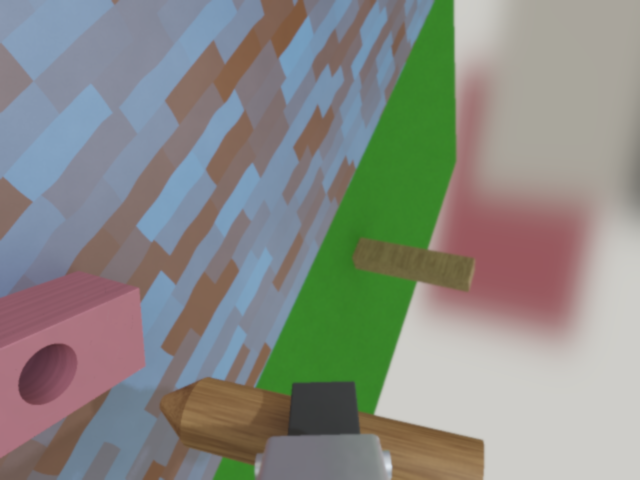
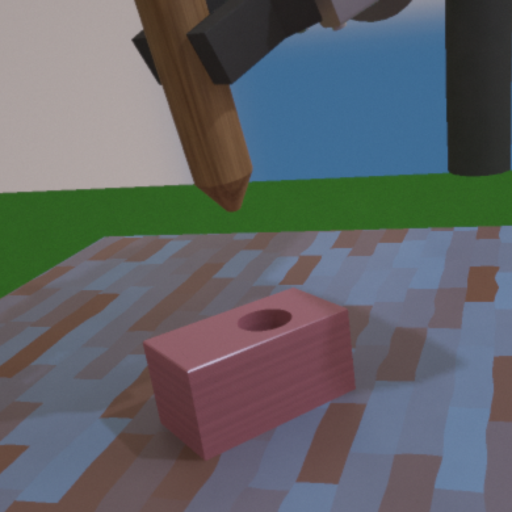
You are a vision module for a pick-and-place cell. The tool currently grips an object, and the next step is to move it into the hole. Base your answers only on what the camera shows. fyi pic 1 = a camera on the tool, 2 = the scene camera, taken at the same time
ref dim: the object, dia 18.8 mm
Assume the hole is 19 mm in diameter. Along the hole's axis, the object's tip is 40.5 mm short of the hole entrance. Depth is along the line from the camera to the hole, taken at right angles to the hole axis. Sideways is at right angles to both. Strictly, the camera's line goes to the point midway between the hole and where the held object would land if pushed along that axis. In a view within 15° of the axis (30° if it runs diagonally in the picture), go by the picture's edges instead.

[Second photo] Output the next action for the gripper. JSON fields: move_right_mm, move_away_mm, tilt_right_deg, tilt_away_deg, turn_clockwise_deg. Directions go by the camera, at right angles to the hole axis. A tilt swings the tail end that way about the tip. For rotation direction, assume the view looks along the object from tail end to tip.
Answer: {"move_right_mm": 4.5, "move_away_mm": 3.2, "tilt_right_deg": 8, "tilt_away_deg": 4, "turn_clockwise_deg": 0}
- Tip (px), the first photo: (164, 402)
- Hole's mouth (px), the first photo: (49, 373)
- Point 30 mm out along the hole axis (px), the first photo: (121, 403)
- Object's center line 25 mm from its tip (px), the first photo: (244, 422)
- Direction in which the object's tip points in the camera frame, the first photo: [-0.96, -0.14, 0.25]
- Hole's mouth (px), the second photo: (264, 319)
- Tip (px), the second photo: (233, 209)
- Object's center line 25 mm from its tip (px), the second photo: (210, 132)
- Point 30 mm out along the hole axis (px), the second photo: (252, 236)
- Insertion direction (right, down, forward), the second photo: [0.09, 0.92, 0.39]
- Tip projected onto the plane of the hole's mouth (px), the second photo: (252, 325)
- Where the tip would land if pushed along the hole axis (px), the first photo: (65, 363)
